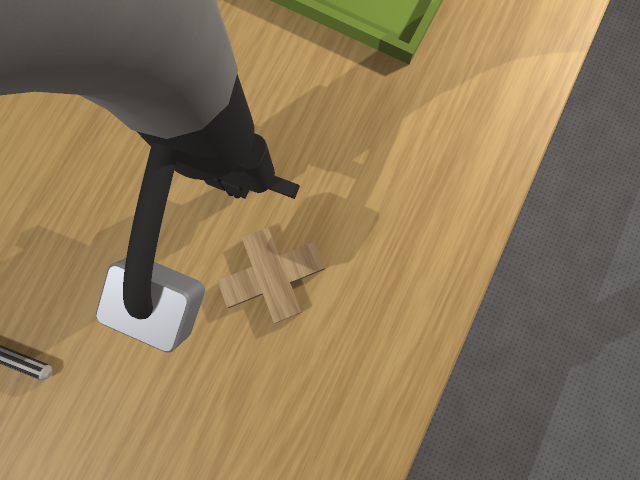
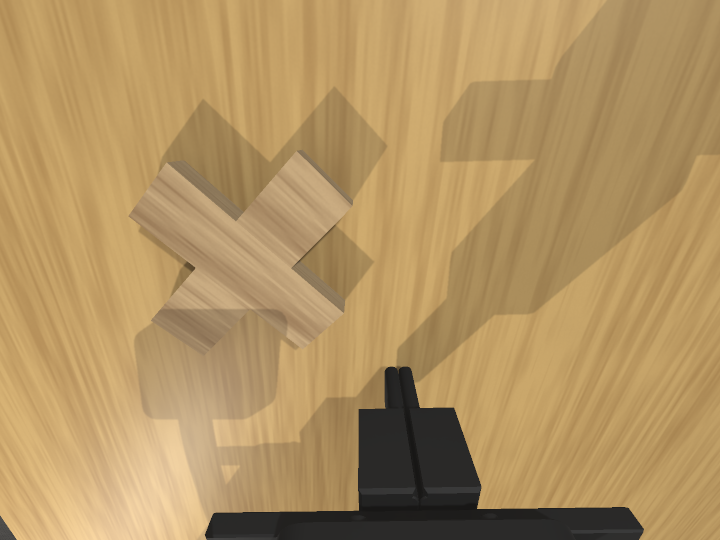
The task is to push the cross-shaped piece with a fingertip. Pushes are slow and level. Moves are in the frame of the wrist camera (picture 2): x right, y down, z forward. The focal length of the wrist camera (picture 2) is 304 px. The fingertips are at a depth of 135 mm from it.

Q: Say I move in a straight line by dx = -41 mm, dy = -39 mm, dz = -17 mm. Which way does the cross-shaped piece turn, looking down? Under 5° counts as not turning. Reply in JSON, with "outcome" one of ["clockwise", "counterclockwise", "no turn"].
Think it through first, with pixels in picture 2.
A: The push goes from (397, 384) to (296, 300).
In picture 2, it goes mostly left.
The center of mass is at (248, 262).
The push's line passes through the center of mass.
Pushing left, through the center of mass, slides it with almost no turn.
Answer: {"outcome": "no turn"}
